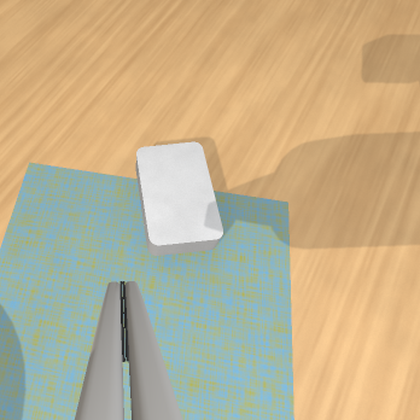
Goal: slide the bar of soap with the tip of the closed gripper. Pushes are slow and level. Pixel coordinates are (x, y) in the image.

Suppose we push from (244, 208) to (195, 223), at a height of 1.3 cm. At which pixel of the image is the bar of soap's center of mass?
(175, 197)

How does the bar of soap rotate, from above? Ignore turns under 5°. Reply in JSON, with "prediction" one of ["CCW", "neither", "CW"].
{"prediction": "CW"}
